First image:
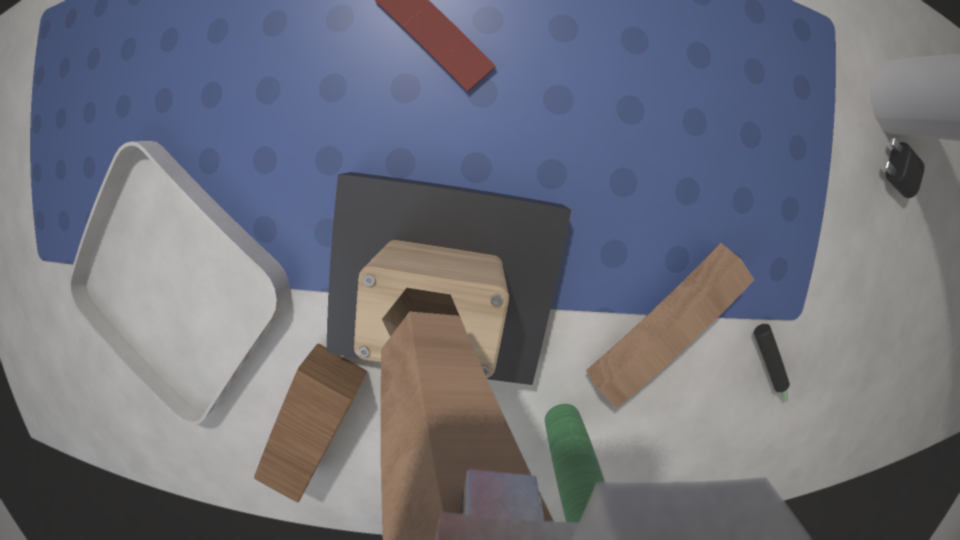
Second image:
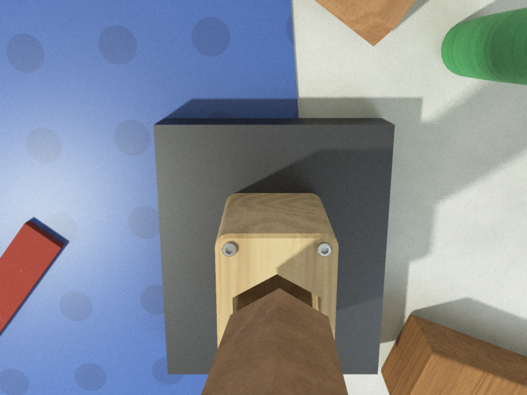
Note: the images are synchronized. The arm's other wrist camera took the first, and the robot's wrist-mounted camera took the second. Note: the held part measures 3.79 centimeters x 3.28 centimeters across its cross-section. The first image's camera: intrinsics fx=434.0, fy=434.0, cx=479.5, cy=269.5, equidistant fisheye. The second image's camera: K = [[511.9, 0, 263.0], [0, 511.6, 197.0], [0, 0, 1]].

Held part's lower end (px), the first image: (429, 352)
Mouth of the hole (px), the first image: (424, 326)
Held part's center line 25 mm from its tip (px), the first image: (436, 383)
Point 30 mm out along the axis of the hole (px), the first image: (414, 356)
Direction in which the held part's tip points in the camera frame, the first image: [-0.20, -0.25, 0.95]
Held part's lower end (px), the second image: (278, 343)
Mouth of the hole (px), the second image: (276, 320)
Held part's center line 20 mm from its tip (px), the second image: (277, 367)
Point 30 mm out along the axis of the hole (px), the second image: (278, 366)
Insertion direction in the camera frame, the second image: [0.00, -0.27, 0.96]
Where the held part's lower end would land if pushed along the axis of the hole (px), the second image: (277, 308)
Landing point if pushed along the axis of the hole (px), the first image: (435, 328)

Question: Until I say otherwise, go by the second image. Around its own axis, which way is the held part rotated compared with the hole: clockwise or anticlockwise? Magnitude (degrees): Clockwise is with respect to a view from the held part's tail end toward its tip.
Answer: 0°

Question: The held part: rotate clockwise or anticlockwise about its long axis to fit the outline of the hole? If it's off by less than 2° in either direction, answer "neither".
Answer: neither

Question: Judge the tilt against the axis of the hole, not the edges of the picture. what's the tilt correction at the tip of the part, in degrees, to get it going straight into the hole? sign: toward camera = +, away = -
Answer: +11°

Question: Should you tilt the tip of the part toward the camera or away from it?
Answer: toward

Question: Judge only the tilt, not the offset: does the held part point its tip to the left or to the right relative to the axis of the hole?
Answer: Right

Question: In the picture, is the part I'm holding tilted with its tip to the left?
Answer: No

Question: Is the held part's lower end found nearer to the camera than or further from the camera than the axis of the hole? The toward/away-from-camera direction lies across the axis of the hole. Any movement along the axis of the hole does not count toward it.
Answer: Nearer

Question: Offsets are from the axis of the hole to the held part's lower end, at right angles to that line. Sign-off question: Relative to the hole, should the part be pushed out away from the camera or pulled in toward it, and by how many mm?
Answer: Out away from the camera, 5.1 mm
